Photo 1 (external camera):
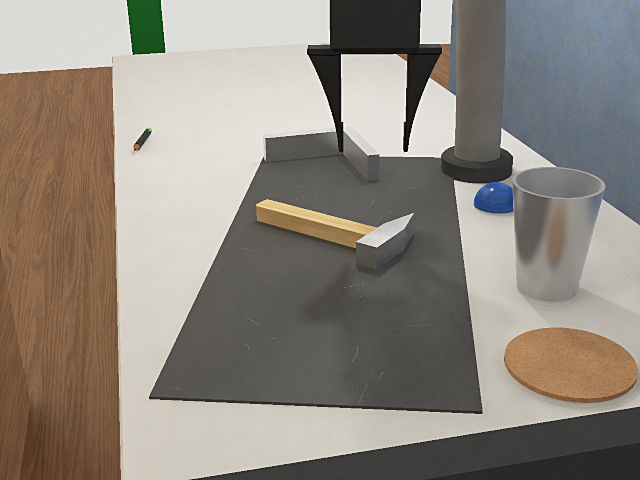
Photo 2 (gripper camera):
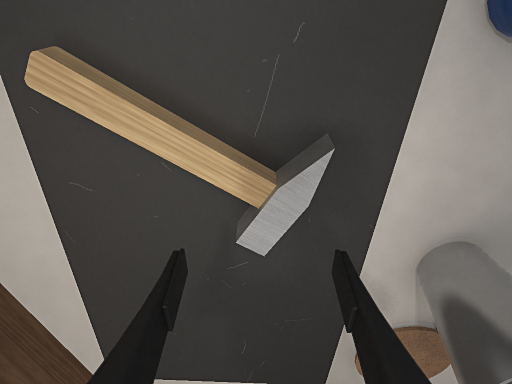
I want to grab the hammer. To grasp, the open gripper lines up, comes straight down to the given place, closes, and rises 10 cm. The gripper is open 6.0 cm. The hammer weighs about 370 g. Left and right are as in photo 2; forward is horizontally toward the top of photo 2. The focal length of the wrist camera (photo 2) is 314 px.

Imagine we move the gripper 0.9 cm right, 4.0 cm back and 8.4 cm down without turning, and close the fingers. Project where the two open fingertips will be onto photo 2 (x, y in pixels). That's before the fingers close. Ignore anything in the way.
(229, 216) and (314, 217)

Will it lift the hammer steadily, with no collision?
Yes

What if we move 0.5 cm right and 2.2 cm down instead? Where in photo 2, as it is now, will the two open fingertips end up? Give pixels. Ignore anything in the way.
(205, 227) and (333, 227)

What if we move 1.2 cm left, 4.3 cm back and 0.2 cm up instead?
(170, 329) and (296, 330)

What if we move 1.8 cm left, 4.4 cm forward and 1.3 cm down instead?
(131, 147) and (292, 147)

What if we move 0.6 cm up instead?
(183, 271) and (336, 272)

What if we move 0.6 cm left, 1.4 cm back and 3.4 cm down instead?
(191, 234) and (305, 234)

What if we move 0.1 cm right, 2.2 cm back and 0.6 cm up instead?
(190, 308) and (330, 309)

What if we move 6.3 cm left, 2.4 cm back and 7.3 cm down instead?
(117, 207) and (209, 207)

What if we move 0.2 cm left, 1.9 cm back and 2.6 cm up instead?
(172, 346) and (334, 347)
